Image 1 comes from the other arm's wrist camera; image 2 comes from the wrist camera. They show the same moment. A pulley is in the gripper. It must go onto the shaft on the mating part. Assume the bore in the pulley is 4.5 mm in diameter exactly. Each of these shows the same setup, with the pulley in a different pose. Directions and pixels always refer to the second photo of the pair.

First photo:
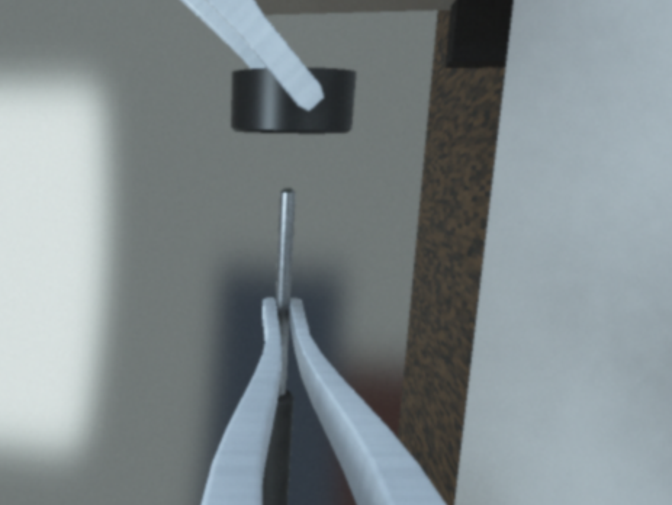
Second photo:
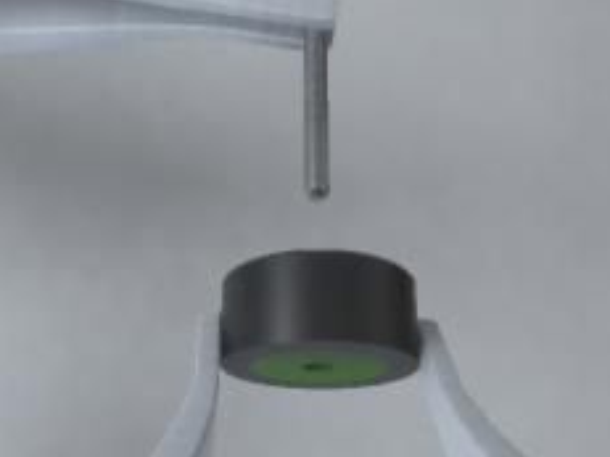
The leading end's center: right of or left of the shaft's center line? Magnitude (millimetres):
0 mm

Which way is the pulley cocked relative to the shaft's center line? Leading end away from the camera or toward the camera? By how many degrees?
0°

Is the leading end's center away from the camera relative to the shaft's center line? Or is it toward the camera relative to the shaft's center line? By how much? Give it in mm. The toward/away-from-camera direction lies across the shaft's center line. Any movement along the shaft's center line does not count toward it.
0 mm

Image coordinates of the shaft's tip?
(316, 199)

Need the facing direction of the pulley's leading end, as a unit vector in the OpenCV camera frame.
[0.04, -0.93, 0.36]

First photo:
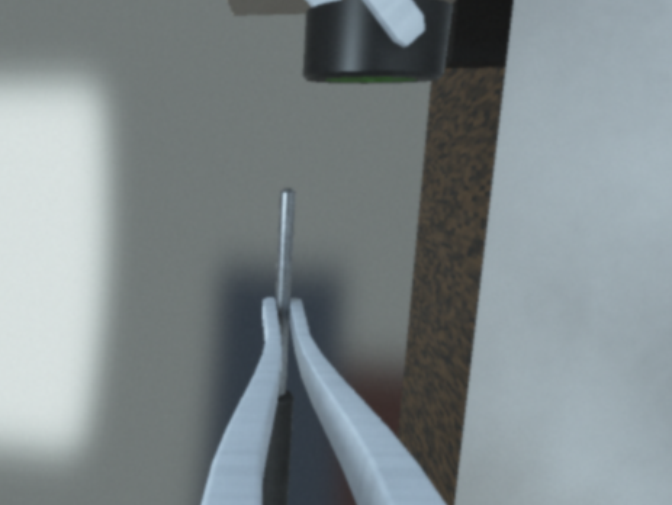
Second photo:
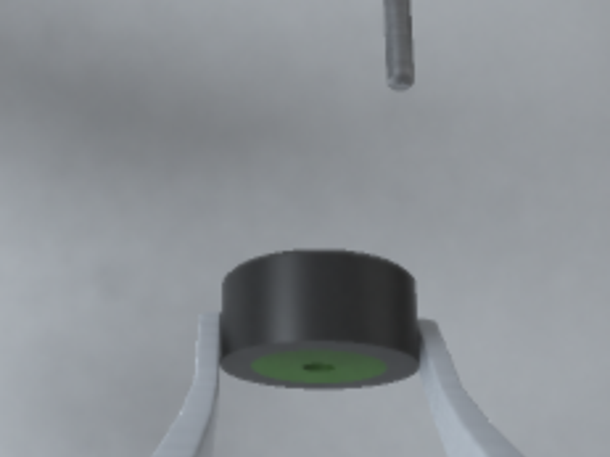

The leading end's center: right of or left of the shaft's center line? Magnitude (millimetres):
Left, 12 mm

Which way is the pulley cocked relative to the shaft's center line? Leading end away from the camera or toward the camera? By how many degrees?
0°

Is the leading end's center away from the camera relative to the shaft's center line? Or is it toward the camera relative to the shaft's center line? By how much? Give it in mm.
Away, 13 mm

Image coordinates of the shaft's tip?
(401, 87)

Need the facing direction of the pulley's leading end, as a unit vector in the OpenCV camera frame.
[0.04, -0.93, 0.36]

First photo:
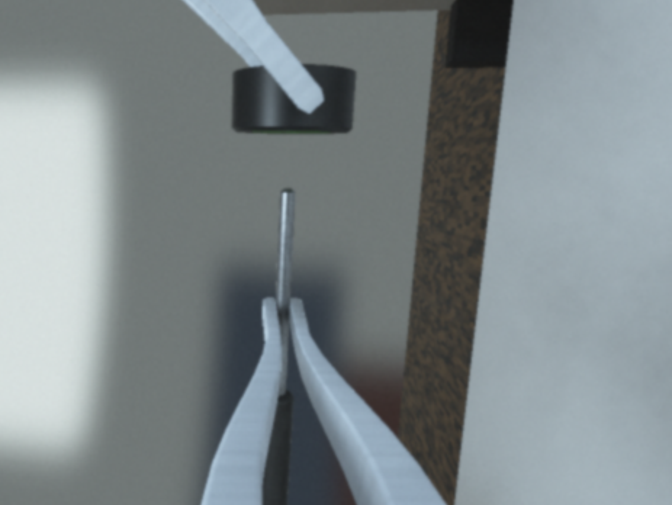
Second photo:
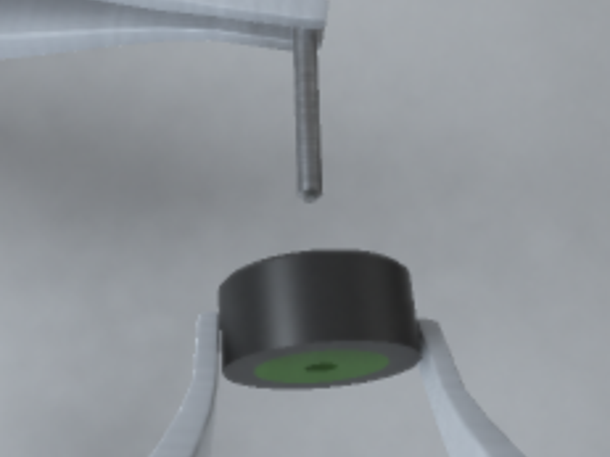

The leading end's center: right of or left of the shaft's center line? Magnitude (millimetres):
0 mm

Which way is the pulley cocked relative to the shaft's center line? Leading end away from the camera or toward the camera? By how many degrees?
0°

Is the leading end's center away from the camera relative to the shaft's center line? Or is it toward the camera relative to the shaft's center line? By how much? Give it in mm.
0 mm

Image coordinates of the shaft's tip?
(310, 200)

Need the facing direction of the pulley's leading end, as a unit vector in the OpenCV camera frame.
[-0.05, -0.93, 0.36]
